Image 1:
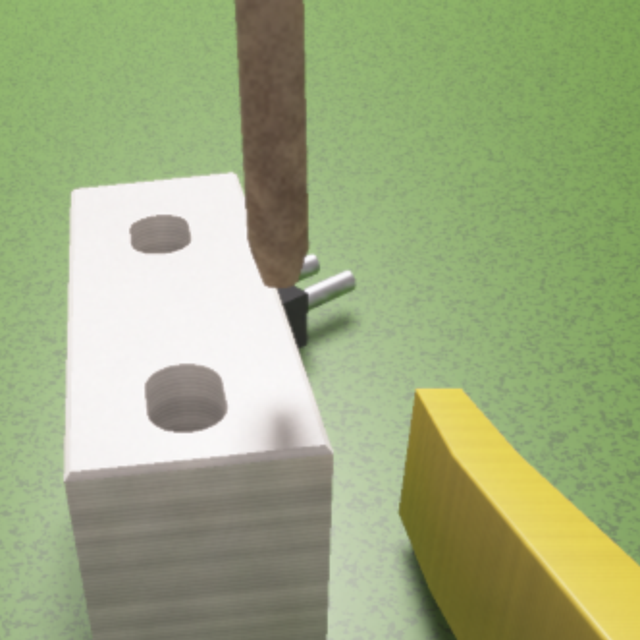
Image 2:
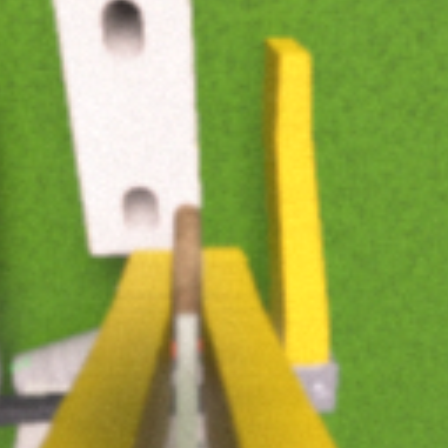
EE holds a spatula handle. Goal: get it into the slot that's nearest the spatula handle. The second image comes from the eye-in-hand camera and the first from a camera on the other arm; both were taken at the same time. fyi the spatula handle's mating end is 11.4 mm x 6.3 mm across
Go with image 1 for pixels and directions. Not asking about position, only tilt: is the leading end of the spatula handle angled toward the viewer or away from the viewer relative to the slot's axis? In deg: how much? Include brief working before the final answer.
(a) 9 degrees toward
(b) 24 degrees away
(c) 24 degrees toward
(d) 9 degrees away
If it were straight, the spatula handle would be seen about 63° from end-on
It's seen about 72° from end-on
Its tail end leans 72 - 63 = 9° away from the viewer, so its leading end points toward the viewer
So: a
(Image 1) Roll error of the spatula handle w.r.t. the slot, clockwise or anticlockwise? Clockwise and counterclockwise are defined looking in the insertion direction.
clockwise
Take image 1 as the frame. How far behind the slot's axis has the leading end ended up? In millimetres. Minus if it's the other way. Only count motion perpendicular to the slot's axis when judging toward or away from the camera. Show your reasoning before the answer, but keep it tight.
Image 1: leading end at (278, 278), slot at (185, 396)
Image 2: leading end at (187, 219), slot at (141, 211)
Let g be the gap along the axis, d the offset away from image 1's camera, and s the offset to the right in image 1
s ≈ 11.2 mm
In image 1 it looks 12.3 mm out along the axis: 0.83 g + 0.55 d - 0.03 s = 12.3
In image 2 it looks 1.1 mm out along the axis: 0.5 g - 0.86 d - 0.04 s = 1.1
Solving: g = 11.9 mm, d = 5.1 mm
So: 5.1
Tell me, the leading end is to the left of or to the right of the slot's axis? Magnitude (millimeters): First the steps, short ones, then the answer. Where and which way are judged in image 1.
Leading end at (278, 278), slot at (185, 396)
Gap along the axis ≈ 11.8 mm
Pushed straight in, it lands at (279, 368)
Its miss has a component of 95.0 px to the right
Scale that way ≈ 8.51 px/mm
Offset = 95.0 / 8.51 = 11.2 mm
So: 11.2 mm right
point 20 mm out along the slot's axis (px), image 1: (172, 235)
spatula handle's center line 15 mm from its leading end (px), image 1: (273, 139)
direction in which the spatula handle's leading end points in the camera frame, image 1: [0.09, 0.87, 0.48]
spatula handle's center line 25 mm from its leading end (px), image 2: (187, 264)
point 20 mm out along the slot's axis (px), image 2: (138, 255)
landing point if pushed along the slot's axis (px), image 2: (186, 195)
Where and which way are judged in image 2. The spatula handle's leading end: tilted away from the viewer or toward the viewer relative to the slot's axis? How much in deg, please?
9 degrees away
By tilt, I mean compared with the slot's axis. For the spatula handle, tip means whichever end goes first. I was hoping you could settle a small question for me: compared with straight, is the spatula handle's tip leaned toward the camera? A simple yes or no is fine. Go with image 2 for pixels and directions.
No
